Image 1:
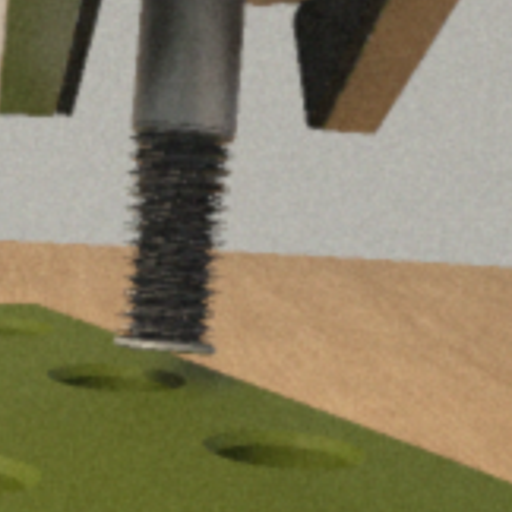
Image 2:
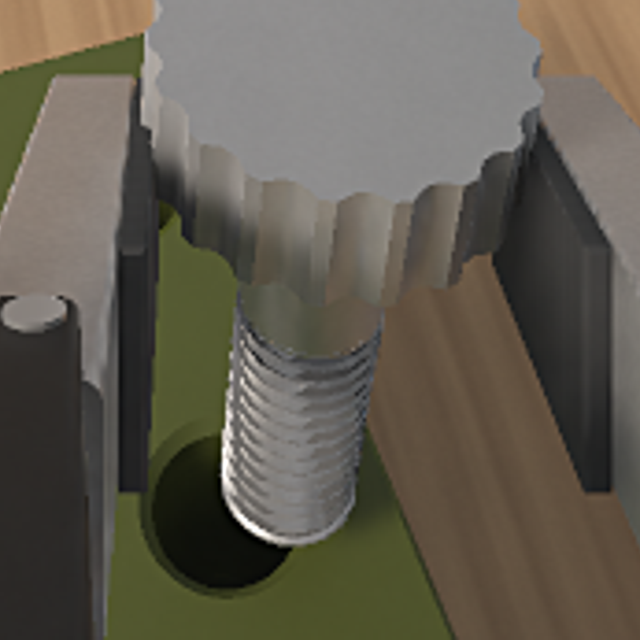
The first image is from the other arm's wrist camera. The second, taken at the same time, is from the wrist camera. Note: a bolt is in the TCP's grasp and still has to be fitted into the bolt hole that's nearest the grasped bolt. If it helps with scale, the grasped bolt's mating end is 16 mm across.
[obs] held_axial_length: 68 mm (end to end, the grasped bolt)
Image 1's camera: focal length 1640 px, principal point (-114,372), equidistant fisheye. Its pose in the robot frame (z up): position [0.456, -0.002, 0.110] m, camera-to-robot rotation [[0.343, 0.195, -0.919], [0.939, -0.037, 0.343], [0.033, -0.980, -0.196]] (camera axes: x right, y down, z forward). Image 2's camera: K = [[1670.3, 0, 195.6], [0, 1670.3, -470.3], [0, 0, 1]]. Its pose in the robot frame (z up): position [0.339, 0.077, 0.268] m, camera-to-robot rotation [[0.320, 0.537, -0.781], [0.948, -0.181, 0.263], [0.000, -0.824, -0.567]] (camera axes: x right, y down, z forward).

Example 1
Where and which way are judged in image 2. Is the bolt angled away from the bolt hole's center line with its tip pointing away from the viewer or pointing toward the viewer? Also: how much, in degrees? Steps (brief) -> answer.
If it were straight, the bolt would be seen about 26° from end-on
It's seen about 33° from end-on
Its top leans 33 - 26 = 7° away from the viewer, so its tip points toward the viewer
Final answer: 7 deg toward
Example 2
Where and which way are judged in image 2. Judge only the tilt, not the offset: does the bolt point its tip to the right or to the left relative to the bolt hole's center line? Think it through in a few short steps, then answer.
Tip at (287,481)
50 mm back along its center line: (326,173)
If it were straight, that would be at (303,226)
The difference has a component of 23.2 px to the right
At about 10.06 px/mm, that's 23.2 / 10.06 = 2.3 mm
Its top leans asin(2.3 / 50) = 3° that way, so its tip points to the left
Final answer: left
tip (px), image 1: (164,350)
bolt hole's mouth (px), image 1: (116,377)
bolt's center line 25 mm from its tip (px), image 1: (179,180)
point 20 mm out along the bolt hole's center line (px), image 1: (124,241)
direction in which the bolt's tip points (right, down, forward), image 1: [-0.08, 0.99, 0.07]
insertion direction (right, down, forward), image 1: [-0.03, 0.98, 0.20]
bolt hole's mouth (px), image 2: (226,502)
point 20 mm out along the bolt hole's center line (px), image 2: (228,412)
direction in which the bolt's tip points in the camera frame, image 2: [-0.06, 0.89, 0.46]
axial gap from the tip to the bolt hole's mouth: 4.3 mm
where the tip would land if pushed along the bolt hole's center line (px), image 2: (286,500)
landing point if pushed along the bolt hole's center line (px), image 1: (162,378)
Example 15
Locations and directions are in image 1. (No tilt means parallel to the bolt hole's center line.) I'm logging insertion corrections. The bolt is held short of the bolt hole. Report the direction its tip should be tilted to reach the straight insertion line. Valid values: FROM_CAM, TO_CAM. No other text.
FROM_CAM
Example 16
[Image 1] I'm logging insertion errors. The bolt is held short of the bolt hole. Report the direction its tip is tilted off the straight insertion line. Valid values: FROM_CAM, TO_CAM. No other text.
TO_CAM
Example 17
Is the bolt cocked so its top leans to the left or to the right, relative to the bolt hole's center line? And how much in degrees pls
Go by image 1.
2 deg right
